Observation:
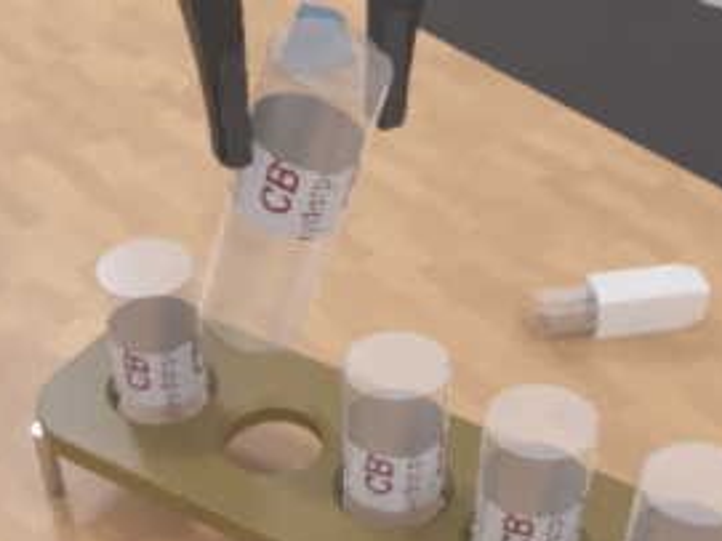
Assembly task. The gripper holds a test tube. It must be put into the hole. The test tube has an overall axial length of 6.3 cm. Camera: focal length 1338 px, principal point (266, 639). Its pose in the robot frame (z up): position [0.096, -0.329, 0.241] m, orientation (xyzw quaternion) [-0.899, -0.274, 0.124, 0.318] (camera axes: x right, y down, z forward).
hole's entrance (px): (272, 434)
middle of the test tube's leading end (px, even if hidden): (251, 317)
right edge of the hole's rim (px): (323, 431)
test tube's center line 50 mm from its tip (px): (312, 118)
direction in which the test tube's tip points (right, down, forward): [-0.23, 0.53, 0.81]
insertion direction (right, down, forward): [0.05, 0.64, 0.77]
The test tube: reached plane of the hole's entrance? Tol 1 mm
no
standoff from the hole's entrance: 38 mm
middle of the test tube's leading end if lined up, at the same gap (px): (265, 302)
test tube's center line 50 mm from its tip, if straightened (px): (235, 94)
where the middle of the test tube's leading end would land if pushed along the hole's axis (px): (260, 449)
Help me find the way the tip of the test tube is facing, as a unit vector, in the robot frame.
[-0.29, -0.07, -0.95]
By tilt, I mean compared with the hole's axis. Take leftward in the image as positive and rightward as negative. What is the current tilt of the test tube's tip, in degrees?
16°
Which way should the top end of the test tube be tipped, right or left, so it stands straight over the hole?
It should be tipped left.
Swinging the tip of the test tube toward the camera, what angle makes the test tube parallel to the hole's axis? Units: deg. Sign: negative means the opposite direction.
7
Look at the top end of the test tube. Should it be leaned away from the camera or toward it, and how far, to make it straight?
Away from the camera, 7 degrees
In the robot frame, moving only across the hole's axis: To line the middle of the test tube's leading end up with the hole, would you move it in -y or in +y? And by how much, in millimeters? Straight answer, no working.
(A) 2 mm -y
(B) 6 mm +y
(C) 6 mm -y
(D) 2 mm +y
B
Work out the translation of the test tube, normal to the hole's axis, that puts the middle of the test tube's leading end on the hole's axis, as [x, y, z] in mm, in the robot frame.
[-0.5, 5.9, 0.0]
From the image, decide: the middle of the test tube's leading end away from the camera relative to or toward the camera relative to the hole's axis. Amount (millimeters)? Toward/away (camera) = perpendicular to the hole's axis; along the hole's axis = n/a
toward, 5 mm
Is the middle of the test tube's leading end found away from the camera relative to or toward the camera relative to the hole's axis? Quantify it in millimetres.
toward, 5 mm
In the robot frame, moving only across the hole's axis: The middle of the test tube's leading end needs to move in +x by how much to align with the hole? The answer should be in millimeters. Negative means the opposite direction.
-1
